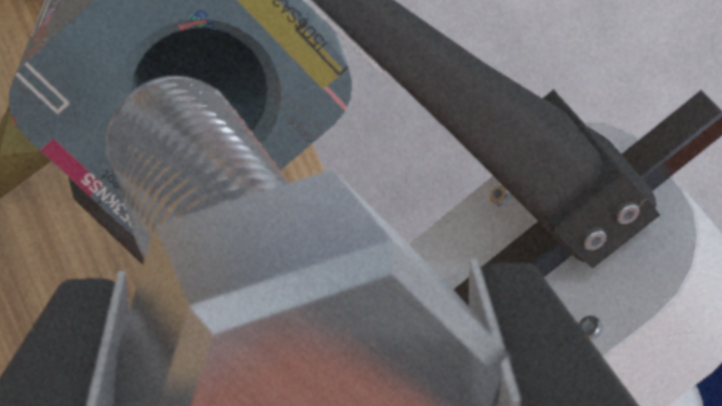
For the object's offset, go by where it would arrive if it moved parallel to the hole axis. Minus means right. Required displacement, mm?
-4.1 mm

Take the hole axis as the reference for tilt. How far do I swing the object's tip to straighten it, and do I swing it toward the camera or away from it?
3°, toward the camera

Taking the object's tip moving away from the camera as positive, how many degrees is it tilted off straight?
3°

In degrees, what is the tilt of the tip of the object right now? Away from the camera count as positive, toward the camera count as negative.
+3°

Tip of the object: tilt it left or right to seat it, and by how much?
Right by 11°

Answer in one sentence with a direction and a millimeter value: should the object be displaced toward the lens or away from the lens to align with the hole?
It should be displaced 1.7 mm toward the lens.

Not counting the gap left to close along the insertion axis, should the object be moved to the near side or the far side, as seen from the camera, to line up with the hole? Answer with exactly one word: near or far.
near

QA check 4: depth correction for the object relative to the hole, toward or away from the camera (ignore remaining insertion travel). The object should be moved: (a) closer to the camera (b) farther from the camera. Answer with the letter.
a
